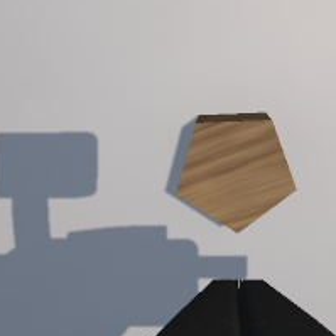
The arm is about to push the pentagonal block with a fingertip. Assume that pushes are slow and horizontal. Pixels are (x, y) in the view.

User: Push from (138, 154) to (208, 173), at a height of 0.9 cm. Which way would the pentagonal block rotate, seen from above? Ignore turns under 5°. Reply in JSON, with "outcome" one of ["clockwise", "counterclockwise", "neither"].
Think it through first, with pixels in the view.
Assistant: In the view, it goes mostly right.
The center of mass is at (234, 165).
The push's line passes below the center of mass.
Pushing right, below the center of mass, turns it counterclockwise.
Answer: {"outcome": "counterclockwise"}
